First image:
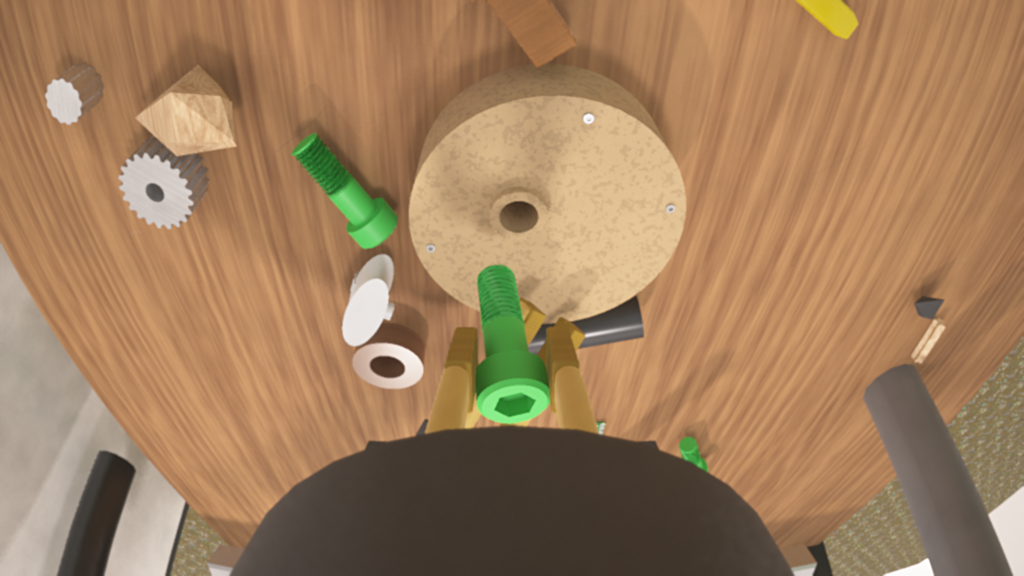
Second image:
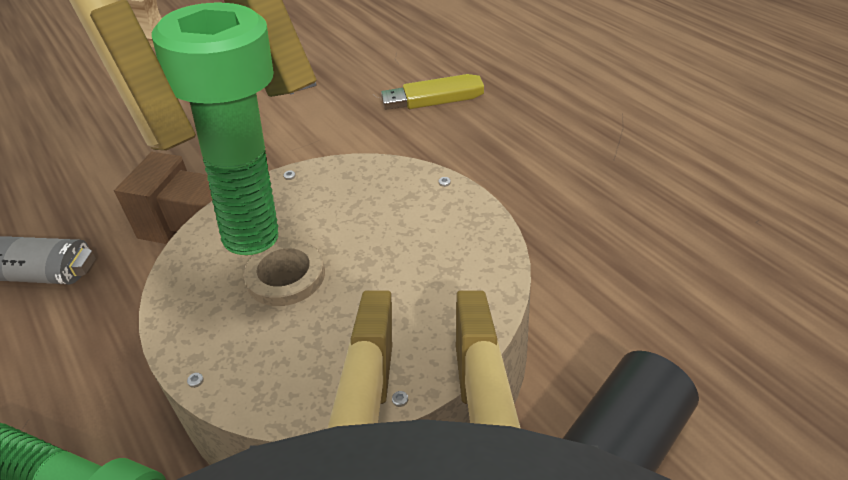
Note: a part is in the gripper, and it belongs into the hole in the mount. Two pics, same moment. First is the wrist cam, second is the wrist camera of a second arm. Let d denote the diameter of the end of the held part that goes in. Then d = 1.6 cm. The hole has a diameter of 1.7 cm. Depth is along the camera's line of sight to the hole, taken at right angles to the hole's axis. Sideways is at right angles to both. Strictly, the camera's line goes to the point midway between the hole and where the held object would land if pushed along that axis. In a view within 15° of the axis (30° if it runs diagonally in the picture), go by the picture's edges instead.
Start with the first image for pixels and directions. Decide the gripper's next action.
Swing the part's back end 5.7 degrees left, pivoting on its tip. Shift the part 10 mm right and 11 mm towards the camera. Then slide it straight in.
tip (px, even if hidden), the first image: [495, 278]
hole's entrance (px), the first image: [518, 217]
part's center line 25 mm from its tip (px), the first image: [502, 322]
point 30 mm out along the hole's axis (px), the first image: [521, 261]
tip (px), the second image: [250, 237]
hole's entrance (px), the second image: [283, 266]
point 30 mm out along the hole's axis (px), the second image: [261, 195]
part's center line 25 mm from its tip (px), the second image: [236, 163]
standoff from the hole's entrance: 27 mm
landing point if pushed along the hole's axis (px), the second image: [272, 302]
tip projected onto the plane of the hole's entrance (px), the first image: [496, 237]
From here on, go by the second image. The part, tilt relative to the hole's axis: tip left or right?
left
